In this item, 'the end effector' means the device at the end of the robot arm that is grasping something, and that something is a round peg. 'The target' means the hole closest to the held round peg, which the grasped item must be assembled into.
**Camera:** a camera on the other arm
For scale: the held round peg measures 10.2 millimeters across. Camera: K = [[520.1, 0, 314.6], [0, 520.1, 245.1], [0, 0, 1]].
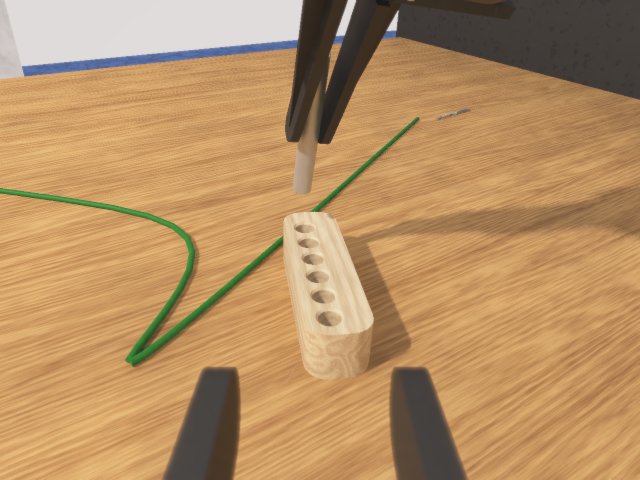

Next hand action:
Swing the round peg's back end 5.3° to the left and 10.7° further from the camera, pivoting on its leading end. Move the round peg 2.3 mm to the right and 1.4 mm nearer to the camera. Then slide it straight in.
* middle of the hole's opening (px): [305, 227]
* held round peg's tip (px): [301, 189]
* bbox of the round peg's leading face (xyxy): [293, 184, 309, 194]
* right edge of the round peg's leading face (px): [309, 190]
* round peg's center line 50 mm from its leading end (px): [312, 106]
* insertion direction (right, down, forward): [-0.03, 0.85, 0.53]
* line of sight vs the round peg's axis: 53.6°
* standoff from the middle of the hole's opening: 23.2 mm
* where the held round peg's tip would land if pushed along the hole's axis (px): [301, 226]
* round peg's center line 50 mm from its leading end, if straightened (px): [303, 98]
